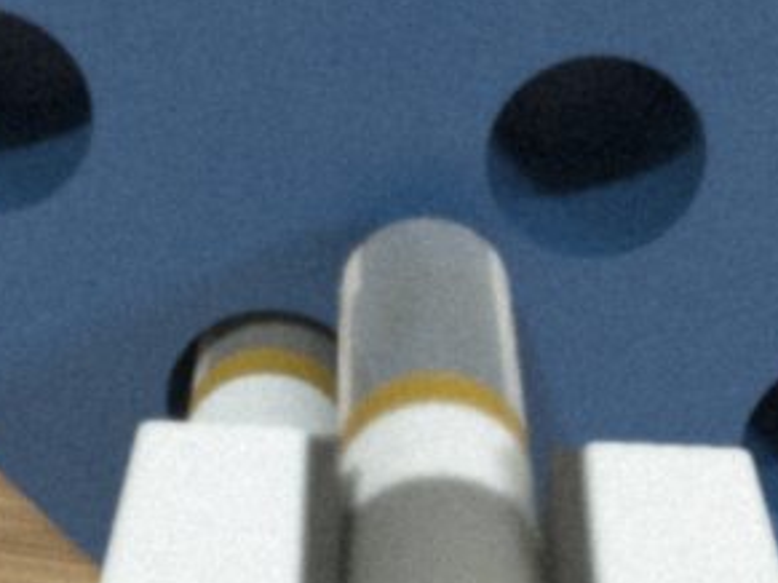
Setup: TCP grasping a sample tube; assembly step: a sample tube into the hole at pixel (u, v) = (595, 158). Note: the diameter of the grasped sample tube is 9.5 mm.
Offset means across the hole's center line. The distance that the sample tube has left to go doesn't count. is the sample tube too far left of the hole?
yes

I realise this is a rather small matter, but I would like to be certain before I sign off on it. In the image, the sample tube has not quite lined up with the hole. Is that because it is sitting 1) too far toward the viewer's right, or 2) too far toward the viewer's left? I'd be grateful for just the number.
2

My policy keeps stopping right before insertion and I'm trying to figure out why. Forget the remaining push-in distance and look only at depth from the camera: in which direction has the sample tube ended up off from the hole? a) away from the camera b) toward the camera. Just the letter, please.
a

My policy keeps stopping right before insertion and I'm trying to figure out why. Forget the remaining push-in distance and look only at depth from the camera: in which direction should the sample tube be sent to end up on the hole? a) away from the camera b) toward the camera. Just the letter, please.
b
